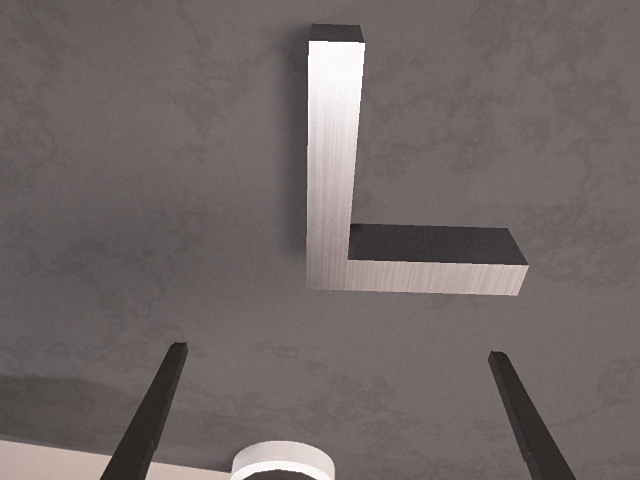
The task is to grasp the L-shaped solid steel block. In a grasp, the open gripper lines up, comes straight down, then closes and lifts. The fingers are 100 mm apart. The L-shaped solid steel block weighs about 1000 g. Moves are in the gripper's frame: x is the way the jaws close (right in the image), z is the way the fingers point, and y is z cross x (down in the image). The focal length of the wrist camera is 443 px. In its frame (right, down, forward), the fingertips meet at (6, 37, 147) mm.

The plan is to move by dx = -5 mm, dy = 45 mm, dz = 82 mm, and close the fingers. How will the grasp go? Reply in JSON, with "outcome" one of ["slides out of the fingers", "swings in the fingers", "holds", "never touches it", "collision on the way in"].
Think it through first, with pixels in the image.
Open fingertips: (230, 283) and (415, 289)
Their height above the table: 20 mm
Way in: clear.
Between the pads: nothing. They close 6 mm to the side of it.
Answer: {"outcome": "never touches it"}
